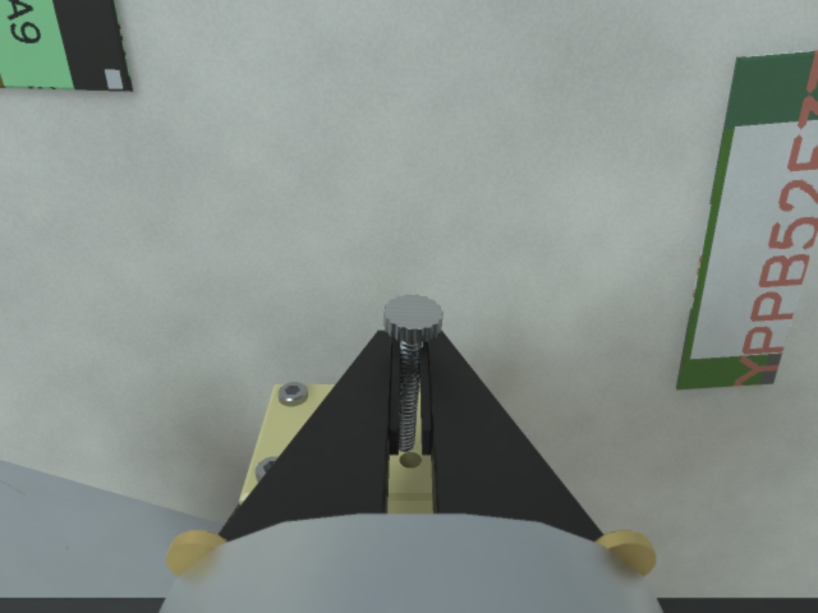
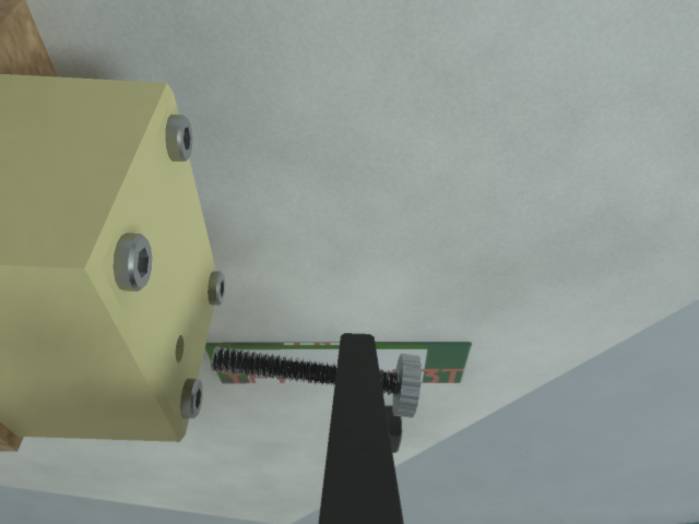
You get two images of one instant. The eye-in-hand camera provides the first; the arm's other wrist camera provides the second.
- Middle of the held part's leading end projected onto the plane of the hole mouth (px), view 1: (404, 467)
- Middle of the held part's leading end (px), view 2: (213, 358)
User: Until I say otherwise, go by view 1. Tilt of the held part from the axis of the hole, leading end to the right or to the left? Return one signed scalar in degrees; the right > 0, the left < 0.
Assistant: -2.8
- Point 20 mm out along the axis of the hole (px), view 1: (410, 380)
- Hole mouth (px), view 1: (410, 460)
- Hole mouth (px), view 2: (179, 348)
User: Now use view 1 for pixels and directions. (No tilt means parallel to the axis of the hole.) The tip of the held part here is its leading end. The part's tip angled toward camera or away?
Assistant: away
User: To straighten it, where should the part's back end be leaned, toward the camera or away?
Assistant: It should be leaned away from the camera.
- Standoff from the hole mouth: 6 mm
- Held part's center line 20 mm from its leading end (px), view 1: (409, 366)
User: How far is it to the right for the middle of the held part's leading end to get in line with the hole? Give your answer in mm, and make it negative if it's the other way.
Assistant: 1
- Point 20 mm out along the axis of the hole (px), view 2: (304, 353)
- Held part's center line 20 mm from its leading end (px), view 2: (340, 376)
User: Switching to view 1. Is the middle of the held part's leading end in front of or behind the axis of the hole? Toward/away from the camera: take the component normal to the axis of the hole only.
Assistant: In front
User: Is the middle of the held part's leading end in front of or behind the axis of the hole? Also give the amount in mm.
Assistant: 2 mm in front
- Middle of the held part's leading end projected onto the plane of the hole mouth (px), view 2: (175, 356)
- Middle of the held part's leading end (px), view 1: (404, 445)
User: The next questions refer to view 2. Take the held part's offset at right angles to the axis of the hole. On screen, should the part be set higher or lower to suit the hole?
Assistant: higher
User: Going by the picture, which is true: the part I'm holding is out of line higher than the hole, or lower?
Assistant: lower
